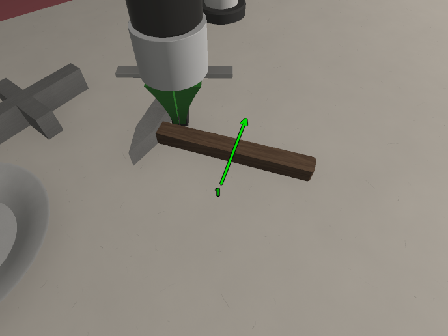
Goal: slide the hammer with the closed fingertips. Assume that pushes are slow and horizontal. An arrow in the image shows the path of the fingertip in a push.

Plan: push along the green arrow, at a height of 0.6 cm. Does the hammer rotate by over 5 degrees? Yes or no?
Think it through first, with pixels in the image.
The push goes from (221, 183) to (245, 119).
In the image, it goes mostly up.
The center of mass is at (161, 129).
The push's line passes right of the center of mass.
Pushing up, right of the center of mass, turns it counterclockwise.
Answer: Yes
